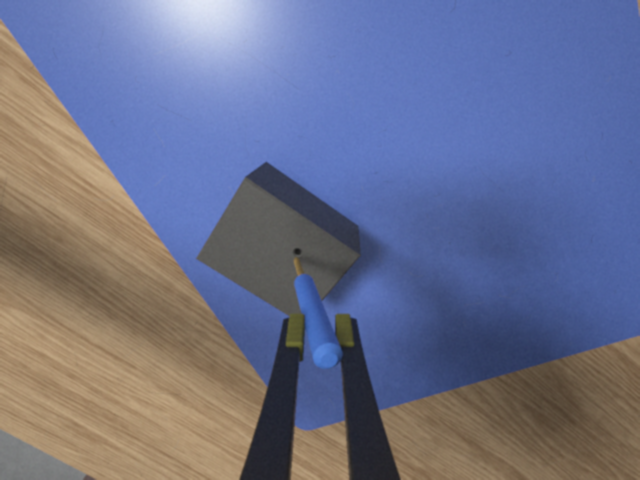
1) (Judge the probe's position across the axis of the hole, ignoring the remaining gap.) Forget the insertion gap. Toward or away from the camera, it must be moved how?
Toward the camera
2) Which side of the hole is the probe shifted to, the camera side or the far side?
The far side, 2.2 mm.
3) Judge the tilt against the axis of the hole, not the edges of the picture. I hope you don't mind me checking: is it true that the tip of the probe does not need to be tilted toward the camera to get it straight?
No
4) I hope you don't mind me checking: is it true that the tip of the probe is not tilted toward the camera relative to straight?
Yes
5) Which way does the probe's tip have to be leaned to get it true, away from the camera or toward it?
Toward
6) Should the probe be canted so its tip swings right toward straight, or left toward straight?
Right
